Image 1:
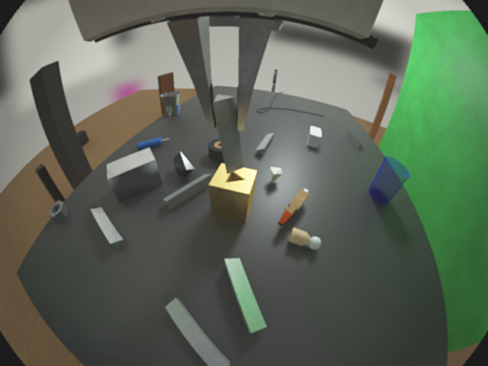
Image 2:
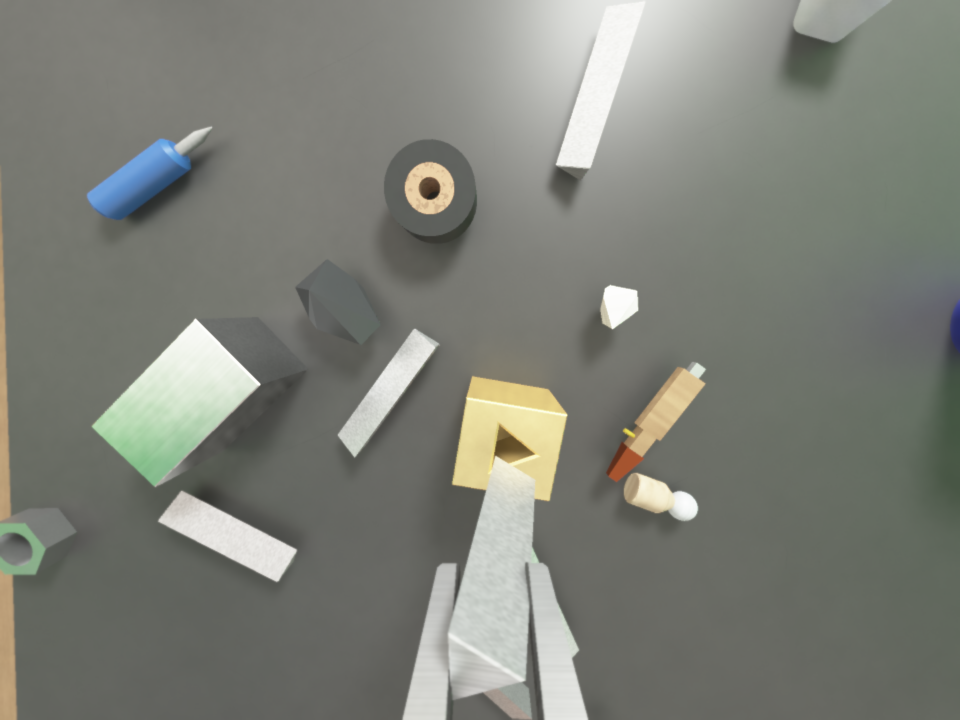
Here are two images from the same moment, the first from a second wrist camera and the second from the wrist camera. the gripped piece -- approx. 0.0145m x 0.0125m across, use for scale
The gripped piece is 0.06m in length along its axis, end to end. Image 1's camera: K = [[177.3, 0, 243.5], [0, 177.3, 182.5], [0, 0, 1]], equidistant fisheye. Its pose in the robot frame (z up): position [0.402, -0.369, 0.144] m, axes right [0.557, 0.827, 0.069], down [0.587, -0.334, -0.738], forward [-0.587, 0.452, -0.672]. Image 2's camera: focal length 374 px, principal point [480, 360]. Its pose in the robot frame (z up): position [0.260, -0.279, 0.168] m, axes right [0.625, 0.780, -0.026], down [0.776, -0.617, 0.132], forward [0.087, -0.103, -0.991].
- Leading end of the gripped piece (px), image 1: [233, 168]
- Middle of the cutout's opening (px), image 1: [234, 177]
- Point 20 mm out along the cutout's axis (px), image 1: [234, 158]
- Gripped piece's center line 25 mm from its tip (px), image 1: [229, 143]
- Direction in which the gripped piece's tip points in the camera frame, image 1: [0.08, 0.67, 0.74]
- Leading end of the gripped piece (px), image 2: [508, 477]
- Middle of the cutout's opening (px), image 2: [508, 450]
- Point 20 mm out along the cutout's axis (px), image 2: [512, 475]
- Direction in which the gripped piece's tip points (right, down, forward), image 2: [0.17, -0.23, 0.96]
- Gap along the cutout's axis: 13 mm
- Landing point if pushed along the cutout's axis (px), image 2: [507, 461]
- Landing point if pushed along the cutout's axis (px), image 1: [232, 180]
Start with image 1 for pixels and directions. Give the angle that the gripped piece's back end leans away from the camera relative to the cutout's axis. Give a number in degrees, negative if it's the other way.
-5
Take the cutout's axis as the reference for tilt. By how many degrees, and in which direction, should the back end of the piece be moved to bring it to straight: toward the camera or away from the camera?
5°, away from the camera
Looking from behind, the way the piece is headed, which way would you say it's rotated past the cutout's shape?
Counterclockwise.
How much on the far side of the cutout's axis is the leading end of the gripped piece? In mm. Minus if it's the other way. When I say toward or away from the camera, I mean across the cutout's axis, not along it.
-4
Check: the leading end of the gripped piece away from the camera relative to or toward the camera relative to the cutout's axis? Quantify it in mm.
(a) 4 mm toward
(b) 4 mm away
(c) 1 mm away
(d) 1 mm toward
a
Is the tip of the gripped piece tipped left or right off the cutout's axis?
Right
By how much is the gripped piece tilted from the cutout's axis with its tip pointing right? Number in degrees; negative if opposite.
9
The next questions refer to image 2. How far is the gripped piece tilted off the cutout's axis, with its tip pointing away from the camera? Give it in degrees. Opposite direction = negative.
-5
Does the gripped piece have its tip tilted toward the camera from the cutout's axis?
Yes
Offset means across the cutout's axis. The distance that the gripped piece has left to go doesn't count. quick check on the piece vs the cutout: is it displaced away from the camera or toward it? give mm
away from the camera, 4 mm
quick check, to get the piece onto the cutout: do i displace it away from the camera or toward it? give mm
toward the camera, 4 mm
